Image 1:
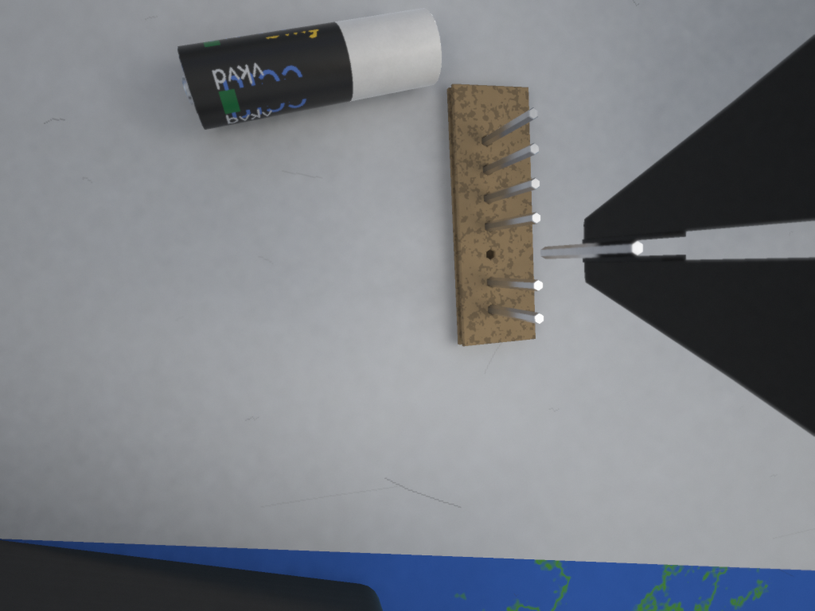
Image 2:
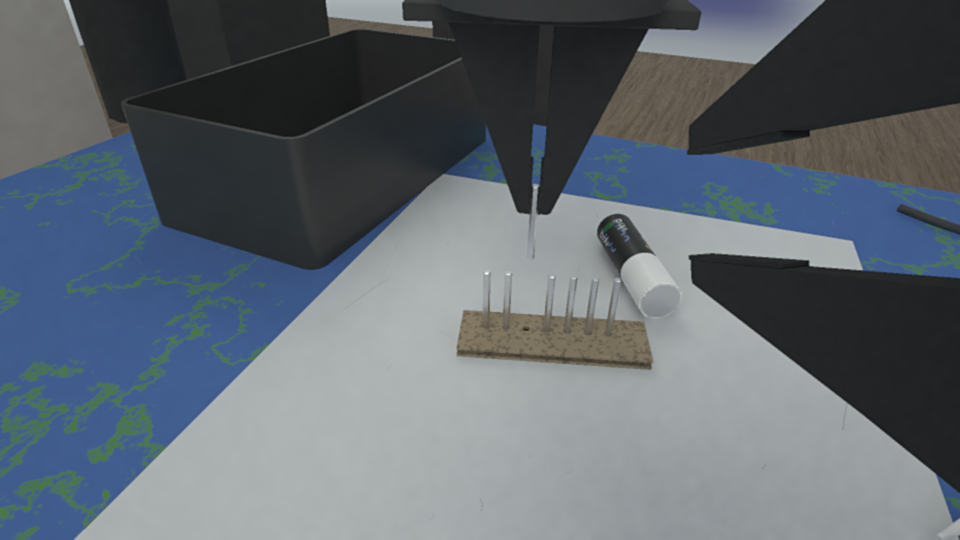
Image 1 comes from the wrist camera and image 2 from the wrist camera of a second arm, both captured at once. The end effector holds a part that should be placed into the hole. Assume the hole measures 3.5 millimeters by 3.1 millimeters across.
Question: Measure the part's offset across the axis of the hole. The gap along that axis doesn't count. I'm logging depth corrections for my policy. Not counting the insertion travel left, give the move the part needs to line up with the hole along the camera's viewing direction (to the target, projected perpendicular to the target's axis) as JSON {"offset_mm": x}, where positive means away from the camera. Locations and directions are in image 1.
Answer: {"offset_mm": 1.9}

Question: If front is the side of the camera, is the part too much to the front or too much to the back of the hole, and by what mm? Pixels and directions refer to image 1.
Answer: Too much to the front, 1.9 mm.

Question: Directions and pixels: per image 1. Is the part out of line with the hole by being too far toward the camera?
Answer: Yes
